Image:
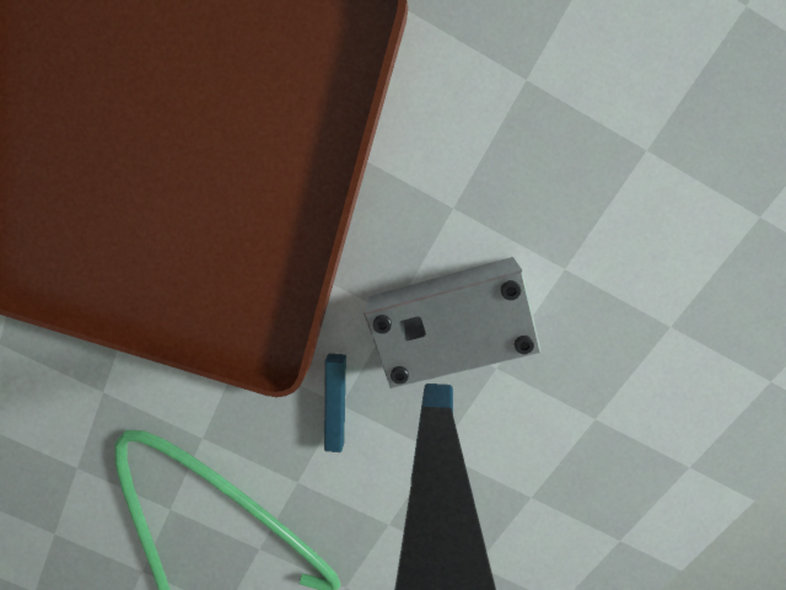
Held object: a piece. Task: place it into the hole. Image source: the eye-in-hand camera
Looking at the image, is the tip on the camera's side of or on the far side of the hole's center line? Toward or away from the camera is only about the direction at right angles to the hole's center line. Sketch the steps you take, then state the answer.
Tip at x=438, y=397, hole at x=412, y=328
Gap along the axis ≈ 42.4 mm
Pushed straight in, it lands at x=435, y=334
Its miss has a component of 4.9 px away from the camera
Scale that way ≈ 2.54 px/mm
Offset = 4.9 / 2.54 = 1.9 mm
Final answer: far side

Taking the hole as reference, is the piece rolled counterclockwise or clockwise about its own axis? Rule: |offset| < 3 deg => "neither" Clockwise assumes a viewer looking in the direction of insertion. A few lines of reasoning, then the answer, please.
Across its tip, its midline runs from x=423, y=396 to x=452, y=398
Matched to the hole, that would run from x=424, y=400 to x=452, y=394
So it's rolled about 18° clockwise
Final answer: clockwise

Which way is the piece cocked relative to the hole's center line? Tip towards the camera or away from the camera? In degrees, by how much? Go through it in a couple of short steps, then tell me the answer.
If it were straight, the piece would be seen about 32° from end-on
It's seen about 24° from end-on
Its back end leans 32 - 24 = 8° towards the camera, so its tip points away from the camera
Final answer: away, 8 deg
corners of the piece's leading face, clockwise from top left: x=424, y=382, x=453, y=384, x=451, y=411, x=423, y=409
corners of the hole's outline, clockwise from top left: x=398, y=321, x=420, y=315, x=426, y=336, x=404, y=341
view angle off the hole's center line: 23 deg
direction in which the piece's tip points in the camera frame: [0.12, -0.19, 0.97]
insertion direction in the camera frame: [0.07, -0.33, 0.94]
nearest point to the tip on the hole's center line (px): x=408, y=390
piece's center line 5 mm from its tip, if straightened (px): x=438, y=407
